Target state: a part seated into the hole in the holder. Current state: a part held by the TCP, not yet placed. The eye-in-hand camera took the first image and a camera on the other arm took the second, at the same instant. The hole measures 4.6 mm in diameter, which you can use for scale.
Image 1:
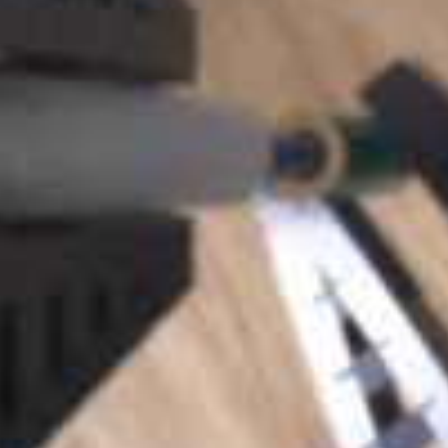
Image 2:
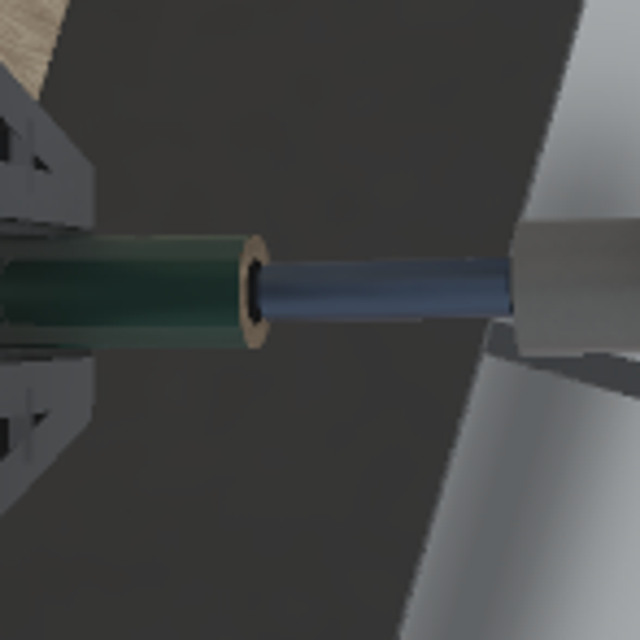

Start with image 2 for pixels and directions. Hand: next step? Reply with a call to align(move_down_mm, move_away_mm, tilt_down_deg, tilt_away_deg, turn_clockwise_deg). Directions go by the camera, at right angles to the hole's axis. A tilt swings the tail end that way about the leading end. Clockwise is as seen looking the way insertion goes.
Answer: align(0.0, 0.0, 1, -1, 0)
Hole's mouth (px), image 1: (301, 155)
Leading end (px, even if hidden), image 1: (301, 155)
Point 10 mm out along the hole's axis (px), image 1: (261, 155)
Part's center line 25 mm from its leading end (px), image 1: (181, 151)
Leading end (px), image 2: (257, 291)
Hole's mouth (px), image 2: (255, 291)
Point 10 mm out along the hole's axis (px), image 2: (399, 291)
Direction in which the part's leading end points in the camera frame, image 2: [-0.98, 0.02, 0.20]
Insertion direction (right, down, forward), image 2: [-0.97, 0.00, 0.22]
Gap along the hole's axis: 0.2 mm
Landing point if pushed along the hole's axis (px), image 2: (255, 291)
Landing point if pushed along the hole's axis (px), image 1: (301, 155)
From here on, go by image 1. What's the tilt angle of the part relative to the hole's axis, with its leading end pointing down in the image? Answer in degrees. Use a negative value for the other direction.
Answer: +0.4
